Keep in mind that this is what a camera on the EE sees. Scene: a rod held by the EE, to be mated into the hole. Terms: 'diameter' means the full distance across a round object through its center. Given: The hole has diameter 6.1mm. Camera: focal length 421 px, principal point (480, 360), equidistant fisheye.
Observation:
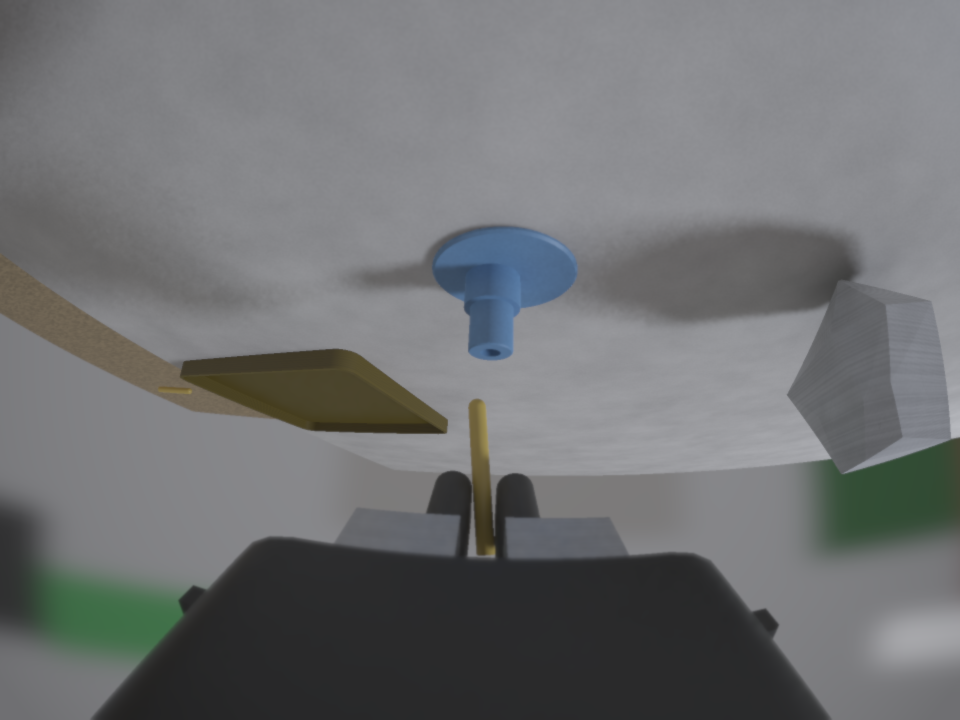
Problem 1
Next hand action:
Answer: Tilt the rod's rear end 6° left, pivoting on its tip. Shift the rod 3.5 mm right and 4.0 mm towards the camera. Then push it straight in.
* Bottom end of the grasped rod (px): (476, 399)
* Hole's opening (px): (490, 352)
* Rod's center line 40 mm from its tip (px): (484, 538)
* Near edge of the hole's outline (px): (490, 349)
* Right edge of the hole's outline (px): (500, 353)
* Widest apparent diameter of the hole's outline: 21 px
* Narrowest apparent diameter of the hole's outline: 8 px
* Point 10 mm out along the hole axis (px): (489, 385)
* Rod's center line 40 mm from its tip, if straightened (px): (470, 538)
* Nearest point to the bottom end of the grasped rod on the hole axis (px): (488, 395)
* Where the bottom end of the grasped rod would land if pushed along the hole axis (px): (478, 357)
